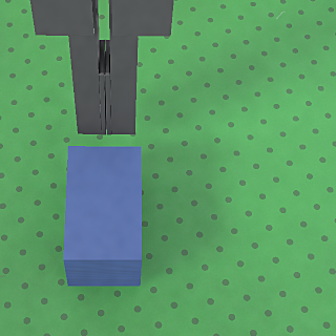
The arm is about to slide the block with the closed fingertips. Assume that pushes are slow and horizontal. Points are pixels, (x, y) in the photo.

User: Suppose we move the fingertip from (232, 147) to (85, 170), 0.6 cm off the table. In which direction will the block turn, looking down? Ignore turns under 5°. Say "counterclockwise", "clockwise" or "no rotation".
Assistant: counterclockwise
